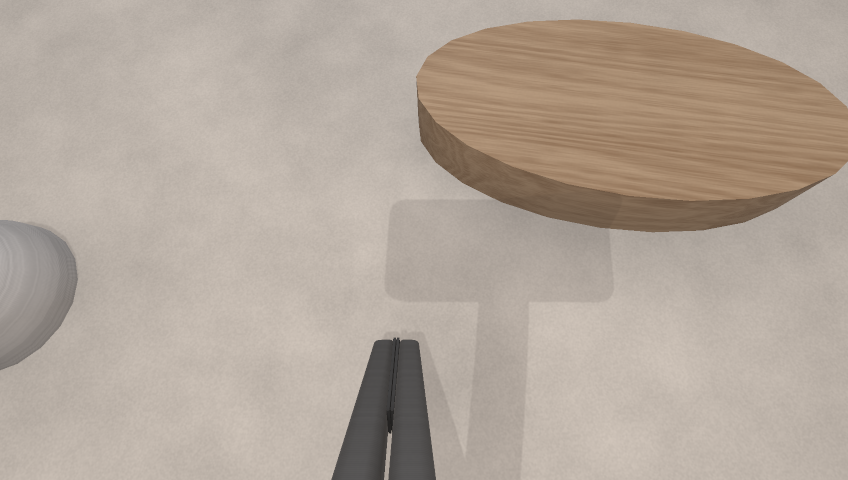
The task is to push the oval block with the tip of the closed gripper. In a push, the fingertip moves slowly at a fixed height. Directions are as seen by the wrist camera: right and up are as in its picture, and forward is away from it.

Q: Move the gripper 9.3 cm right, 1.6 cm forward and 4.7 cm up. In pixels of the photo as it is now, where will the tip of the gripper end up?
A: (696, 187)

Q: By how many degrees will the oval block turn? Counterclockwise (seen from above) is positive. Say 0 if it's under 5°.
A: 14
